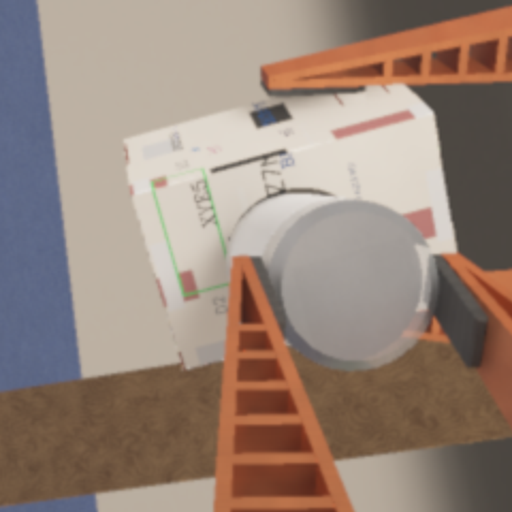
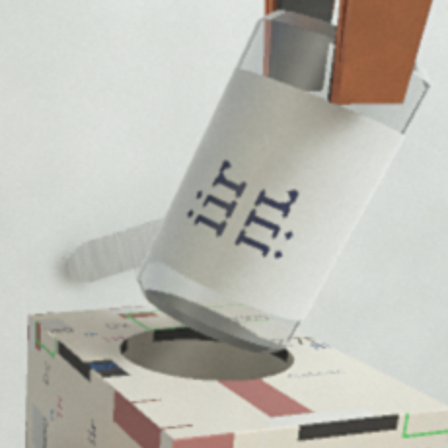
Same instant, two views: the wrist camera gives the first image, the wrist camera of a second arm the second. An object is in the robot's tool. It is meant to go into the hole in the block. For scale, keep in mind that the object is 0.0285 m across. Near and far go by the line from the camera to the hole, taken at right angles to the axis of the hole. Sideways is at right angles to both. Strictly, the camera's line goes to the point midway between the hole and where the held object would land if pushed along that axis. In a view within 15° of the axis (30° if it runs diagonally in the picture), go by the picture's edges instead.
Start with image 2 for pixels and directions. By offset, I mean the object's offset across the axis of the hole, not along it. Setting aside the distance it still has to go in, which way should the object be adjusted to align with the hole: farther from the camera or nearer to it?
Nearer
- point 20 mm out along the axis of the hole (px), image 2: [215, 238]
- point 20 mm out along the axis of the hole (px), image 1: [316, 294]
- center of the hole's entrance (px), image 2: [205, 352]
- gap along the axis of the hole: 5.2 mm
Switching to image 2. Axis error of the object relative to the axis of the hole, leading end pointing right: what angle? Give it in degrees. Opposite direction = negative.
-21
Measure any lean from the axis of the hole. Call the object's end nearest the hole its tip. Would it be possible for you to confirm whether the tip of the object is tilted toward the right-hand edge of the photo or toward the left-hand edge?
It is tilted toward the left-hand edge.
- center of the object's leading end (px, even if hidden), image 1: [291, 260]
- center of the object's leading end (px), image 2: [206, 320]
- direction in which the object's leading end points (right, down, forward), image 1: [-0.01, -0.01, 1.00]
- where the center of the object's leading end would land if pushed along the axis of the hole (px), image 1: [287, 249]
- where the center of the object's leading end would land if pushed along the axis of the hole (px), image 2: [203, 348]
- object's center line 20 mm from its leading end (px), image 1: [314, 269]
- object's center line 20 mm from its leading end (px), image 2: [260, 213]
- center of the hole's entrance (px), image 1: [296, 250]
